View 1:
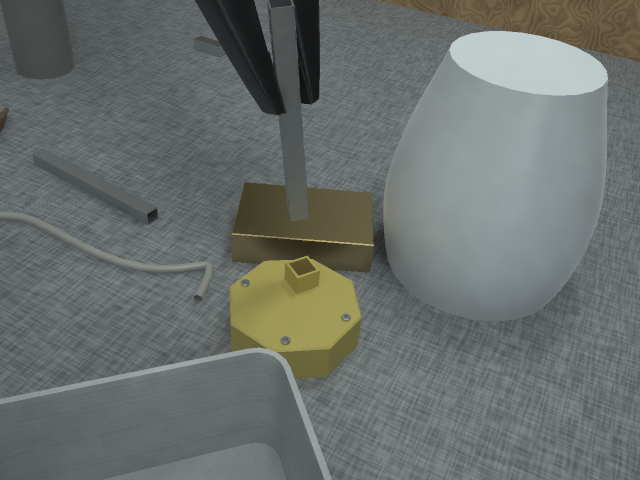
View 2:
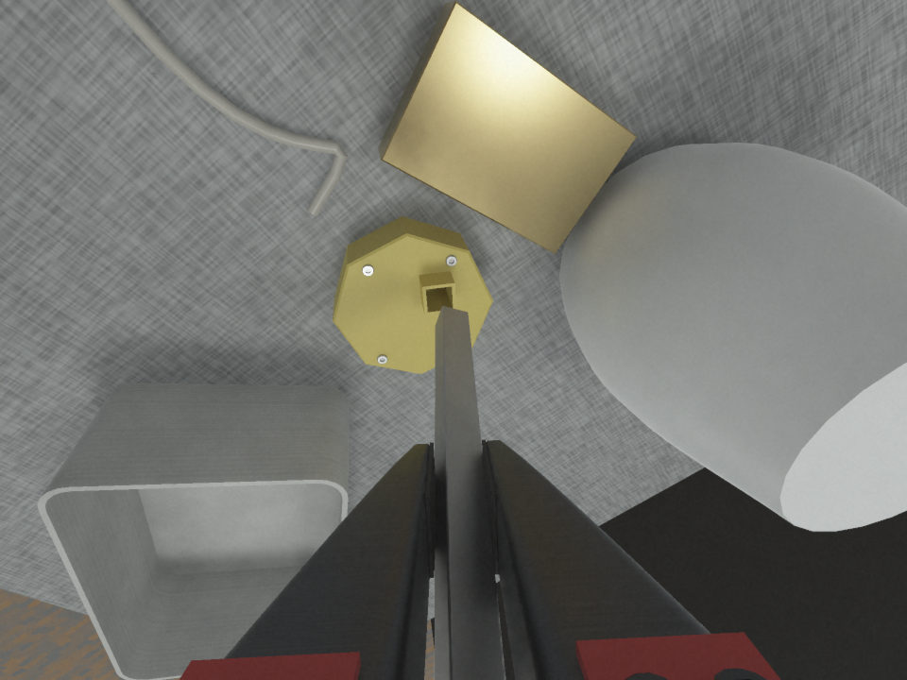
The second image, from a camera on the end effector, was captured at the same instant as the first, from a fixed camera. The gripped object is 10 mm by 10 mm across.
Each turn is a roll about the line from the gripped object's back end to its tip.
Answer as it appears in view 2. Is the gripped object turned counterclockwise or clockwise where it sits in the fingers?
Clockwise
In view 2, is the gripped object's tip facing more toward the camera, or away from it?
Away
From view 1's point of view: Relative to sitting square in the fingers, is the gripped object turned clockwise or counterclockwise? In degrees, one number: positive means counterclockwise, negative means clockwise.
-20
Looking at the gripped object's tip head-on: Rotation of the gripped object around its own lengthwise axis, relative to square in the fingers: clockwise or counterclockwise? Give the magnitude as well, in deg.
20° counterclockwise
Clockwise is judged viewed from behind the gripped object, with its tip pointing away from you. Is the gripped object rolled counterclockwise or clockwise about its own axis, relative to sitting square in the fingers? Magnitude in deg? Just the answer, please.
20° clockwise
